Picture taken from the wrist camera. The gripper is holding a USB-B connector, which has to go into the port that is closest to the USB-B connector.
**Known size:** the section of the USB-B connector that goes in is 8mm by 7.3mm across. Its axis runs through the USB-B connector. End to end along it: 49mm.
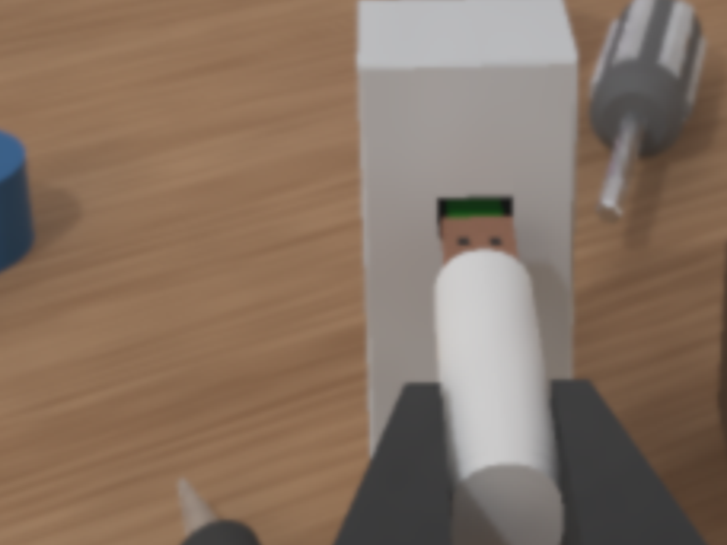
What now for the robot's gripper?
It's lined up and straight, so guide it straight in.
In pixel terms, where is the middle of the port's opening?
(475, 227)
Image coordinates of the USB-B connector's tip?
(477, 244)
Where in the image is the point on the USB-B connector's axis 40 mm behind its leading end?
(500, 460)
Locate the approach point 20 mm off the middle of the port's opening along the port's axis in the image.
(485, 320)
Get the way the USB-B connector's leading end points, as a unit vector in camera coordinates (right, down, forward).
[0.00, -0.36, 0.93]
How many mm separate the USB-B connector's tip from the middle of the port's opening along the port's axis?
3.6 mm
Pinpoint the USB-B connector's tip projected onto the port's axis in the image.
(477, 242)
